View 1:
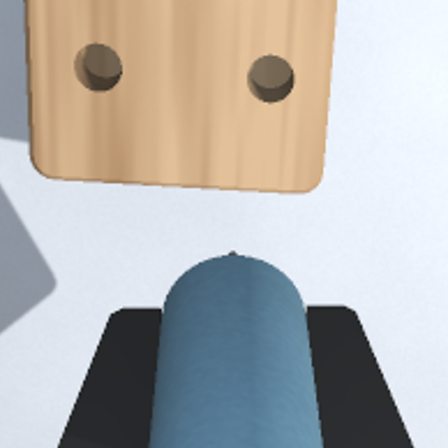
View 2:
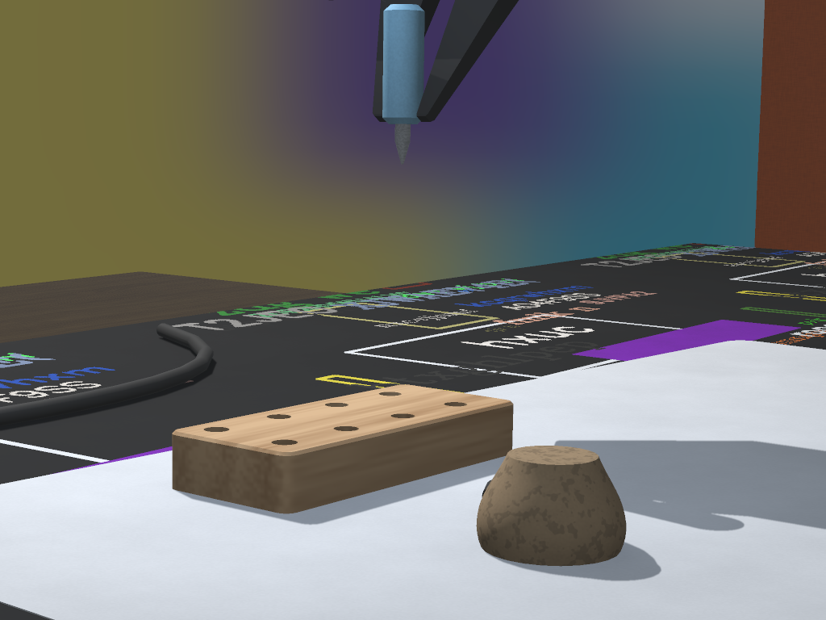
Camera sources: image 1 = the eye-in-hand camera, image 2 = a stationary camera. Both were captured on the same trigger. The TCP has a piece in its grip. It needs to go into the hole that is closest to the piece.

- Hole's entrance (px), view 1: [270, 79]
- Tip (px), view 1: [232, 254]
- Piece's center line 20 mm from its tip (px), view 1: [234, 348]
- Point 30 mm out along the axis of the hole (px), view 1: [272, 135]
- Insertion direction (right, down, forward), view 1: [-0.03, -0.48, 0.88]
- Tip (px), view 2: [402, 164]
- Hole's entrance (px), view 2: [390, 393]
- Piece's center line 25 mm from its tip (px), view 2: [403, 86]
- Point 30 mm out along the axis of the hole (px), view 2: [391, 303]
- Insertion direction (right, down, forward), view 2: [-0.02, 0.99, 0.13]
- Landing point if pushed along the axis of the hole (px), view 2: [398, 395]
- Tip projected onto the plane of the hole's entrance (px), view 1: [242, 70]
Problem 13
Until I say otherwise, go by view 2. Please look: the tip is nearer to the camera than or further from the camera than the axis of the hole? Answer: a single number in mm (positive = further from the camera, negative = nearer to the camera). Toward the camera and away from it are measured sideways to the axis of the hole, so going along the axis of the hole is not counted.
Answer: -3.7
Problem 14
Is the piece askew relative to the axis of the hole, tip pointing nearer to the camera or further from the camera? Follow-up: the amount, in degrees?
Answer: 2 degrees nearer
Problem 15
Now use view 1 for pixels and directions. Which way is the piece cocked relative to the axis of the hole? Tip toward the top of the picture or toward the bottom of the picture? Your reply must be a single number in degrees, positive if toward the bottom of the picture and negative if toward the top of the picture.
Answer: -2
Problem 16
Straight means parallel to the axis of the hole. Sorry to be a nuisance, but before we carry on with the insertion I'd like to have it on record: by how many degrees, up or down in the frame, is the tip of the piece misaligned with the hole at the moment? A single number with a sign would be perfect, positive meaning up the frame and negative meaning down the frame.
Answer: +2°
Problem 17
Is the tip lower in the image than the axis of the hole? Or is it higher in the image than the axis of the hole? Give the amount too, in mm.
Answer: 1.5 mm higher
